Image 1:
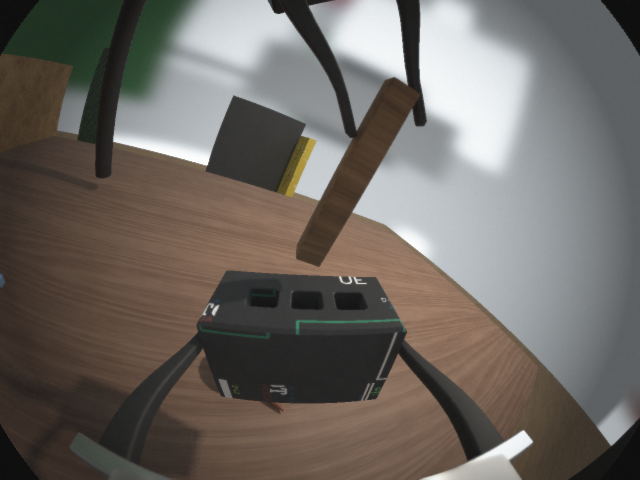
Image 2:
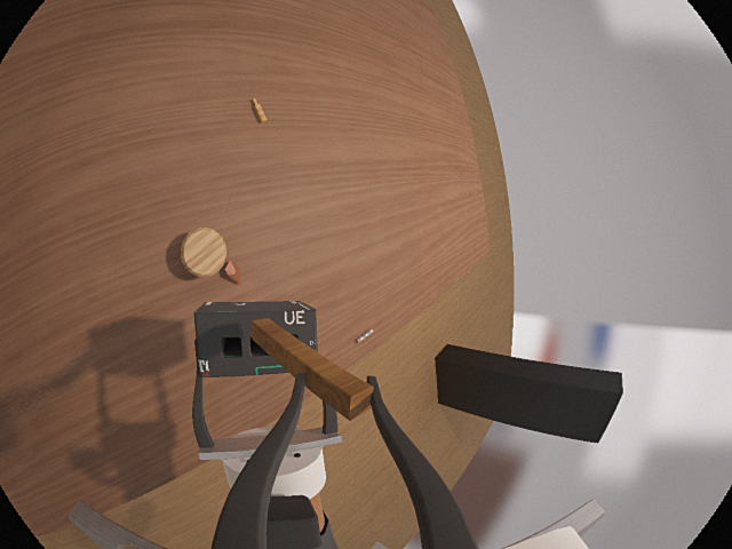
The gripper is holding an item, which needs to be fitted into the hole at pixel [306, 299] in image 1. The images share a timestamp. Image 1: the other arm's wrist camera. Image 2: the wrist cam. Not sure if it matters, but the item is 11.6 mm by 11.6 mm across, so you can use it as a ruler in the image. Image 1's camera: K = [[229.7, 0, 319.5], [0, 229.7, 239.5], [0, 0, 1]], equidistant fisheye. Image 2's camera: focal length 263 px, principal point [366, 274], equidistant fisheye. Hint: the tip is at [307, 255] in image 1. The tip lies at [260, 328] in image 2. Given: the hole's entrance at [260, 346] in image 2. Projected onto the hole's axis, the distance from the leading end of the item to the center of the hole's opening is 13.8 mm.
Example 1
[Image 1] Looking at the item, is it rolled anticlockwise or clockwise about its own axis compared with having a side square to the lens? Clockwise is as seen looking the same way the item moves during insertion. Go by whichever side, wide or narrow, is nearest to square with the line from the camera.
Anticlockwise
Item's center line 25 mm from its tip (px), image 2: [281, 345]
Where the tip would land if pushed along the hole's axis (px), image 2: [259, 324]

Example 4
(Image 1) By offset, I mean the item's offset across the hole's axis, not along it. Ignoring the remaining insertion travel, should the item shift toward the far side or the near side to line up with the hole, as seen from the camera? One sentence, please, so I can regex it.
It should shift toward the near side.
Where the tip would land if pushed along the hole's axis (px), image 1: [306, 281]

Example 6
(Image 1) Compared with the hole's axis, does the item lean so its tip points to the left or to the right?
Left

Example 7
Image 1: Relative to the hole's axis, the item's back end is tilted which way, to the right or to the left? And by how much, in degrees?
21 degrees right
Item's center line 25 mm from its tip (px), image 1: [333, 209]
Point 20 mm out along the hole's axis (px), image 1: [309, 257]
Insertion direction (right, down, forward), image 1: [-0.09, 0.93, 0.35]
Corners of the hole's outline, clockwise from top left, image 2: [249, 337], [269, 336], [271, 355], [251, 356]
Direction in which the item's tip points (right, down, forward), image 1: [-0.44, 0.78, 0.44]
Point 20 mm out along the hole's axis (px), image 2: [262, 356]

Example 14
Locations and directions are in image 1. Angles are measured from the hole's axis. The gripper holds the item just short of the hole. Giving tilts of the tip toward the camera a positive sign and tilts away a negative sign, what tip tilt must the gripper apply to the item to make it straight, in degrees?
+9°

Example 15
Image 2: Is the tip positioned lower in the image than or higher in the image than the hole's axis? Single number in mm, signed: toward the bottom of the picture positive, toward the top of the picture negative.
-14.8

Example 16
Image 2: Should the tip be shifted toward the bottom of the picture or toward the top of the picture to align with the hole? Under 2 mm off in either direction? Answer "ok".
Down

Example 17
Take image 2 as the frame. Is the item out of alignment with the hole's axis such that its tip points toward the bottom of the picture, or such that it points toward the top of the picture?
Up

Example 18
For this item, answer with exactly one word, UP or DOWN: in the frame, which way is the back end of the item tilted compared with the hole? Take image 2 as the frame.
DOWN
